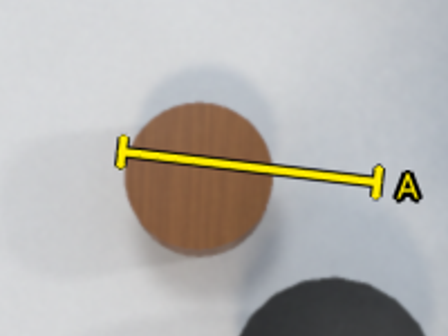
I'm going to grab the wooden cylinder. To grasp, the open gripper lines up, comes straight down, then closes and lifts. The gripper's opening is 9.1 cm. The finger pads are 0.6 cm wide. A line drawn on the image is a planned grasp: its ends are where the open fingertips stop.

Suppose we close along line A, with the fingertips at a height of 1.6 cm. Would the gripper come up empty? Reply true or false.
false
